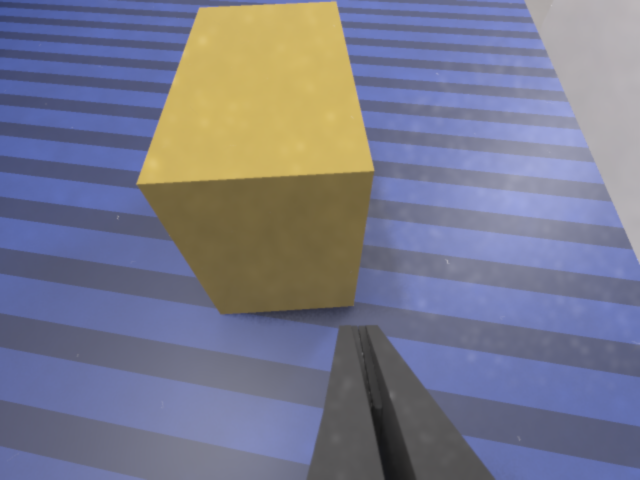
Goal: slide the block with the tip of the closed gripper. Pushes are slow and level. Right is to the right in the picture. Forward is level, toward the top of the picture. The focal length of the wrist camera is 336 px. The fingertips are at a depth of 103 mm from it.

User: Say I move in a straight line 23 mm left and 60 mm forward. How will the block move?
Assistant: It slides along with almost no turn.
